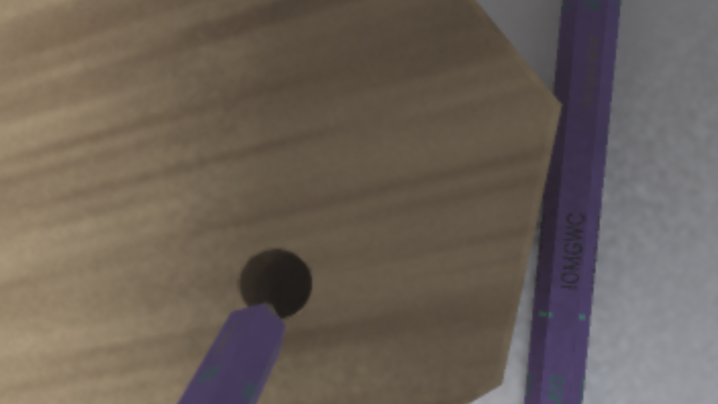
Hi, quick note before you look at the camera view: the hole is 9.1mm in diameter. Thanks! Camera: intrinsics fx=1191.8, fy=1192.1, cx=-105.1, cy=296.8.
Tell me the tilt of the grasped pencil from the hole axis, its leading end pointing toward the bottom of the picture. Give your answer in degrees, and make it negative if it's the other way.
-20
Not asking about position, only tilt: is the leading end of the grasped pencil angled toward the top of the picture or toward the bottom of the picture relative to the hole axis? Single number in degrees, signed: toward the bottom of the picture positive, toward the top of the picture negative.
-20
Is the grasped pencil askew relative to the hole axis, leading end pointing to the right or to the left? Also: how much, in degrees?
Right, 2 degrees
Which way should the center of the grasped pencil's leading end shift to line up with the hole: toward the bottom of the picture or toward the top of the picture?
Up
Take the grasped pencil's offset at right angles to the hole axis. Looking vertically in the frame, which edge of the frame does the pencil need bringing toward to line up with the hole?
The top edge
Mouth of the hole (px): (275, 284)
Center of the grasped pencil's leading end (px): (269, 305)
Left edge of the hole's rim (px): (239, 284)
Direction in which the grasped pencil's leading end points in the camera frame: [0.44, -0.33, 0.84]
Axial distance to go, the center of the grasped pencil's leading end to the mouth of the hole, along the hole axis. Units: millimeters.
Hard to tell from nearly end-on: roughly 0 to 14 mm. A side view would help.
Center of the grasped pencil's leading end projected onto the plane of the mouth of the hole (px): (270, 305)
